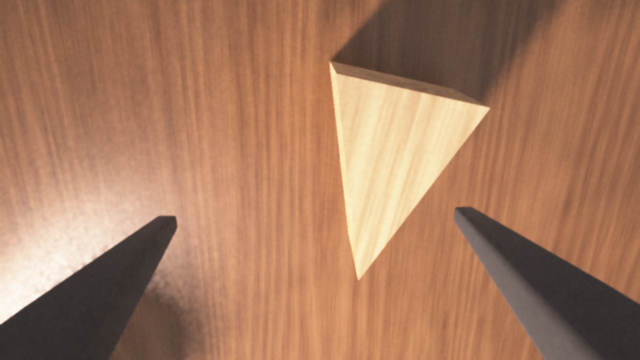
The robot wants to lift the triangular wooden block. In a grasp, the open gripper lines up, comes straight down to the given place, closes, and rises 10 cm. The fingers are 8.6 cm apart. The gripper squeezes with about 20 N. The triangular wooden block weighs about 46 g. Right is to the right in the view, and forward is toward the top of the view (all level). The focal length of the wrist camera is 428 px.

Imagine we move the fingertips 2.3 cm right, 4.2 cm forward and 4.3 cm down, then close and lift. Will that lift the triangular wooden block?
No

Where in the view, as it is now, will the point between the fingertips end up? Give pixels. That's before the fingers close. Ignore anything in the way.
(376, 64)

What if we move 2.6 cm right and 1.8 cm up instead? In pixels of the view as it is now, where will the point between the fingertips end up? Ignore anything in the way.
(412, 246)

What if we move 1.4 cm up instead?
(317, 240)

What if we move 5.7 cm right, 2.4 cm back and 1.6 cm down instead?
(470, 254)

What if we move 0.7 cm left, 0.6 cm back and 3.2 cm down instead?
(297, 194)

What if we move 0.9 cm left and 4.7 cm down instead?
(290, 167)

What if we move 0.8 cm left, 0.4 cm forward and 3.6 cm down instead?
(294, 168)

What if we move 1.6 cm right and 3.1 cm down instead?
(357, 181)
